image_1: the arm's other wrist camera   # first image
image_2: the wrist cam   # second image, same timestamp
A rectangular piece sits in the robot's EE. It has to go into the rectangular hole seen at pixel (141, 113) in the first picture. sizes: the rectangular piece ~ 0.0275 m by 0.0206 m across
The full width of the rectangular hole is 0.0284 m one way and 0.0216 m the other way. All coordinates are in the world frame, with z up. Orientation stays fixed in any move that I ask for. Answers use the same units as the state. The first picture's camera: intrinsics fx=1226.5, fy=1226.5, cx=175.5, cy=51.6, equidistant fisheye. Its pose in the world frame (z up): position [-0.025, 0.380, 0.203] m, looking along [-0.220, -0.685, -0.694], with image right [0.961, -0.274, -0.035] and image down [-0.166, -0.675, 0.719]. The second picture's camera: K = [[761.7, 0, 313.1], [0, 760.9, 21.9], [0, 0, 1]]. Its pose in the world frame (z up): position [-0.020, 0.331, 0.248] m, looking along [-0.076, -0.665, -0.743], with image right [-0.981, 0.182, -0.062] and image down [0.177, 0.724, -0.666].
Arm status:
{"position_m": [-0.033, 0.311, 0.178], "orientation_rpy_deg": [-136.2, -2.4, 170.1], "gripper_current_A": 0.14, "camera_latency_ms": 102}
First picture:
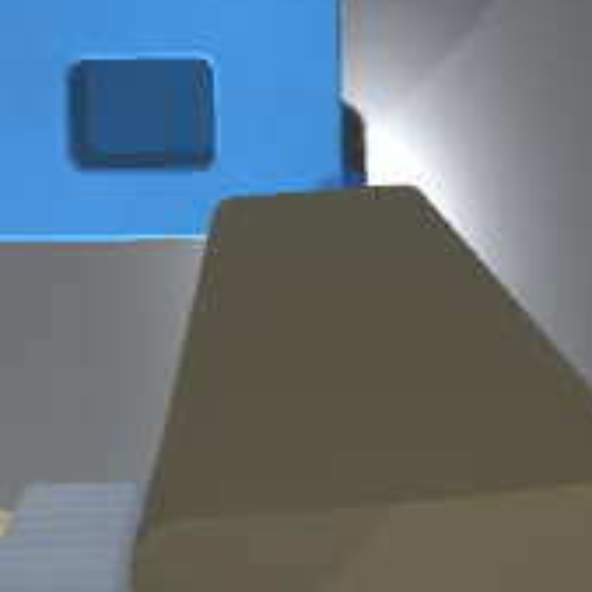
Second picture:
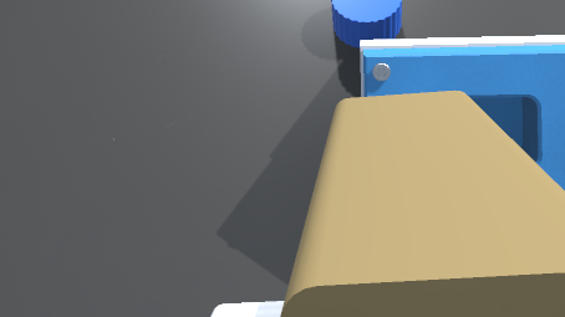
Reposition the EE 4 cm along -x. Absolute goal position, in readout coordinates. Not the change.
[-0.073, 0.311, 0.178]
